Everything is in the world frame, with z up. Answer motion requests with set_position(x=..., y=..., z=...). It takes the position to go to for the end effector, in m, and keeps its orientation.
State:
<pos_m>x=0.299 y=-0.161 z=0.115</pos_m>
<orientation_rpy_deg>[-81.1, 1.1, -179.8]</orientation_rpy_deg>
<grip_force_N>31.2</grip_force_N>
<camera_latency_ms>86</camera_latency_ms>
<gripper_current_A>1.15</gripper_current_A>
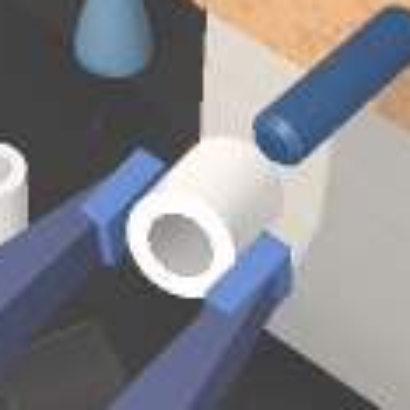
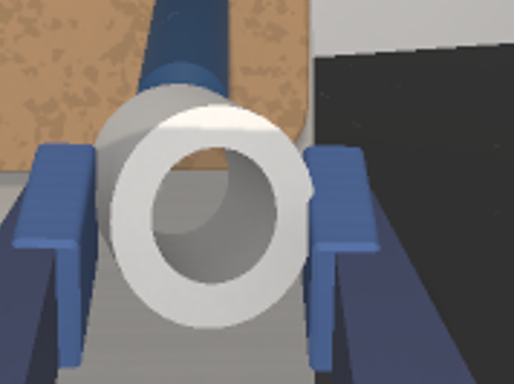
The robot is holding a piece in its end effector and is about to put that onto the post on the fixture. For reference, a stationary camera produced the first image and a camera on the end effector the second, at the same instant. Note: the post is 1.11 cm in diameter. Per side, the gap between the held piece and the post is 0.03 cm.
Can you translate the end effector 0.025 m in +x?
set_position(x=0.324, y=-0.161, z=0.115)
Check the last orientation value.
[-81.1, 1.1, -179.8]
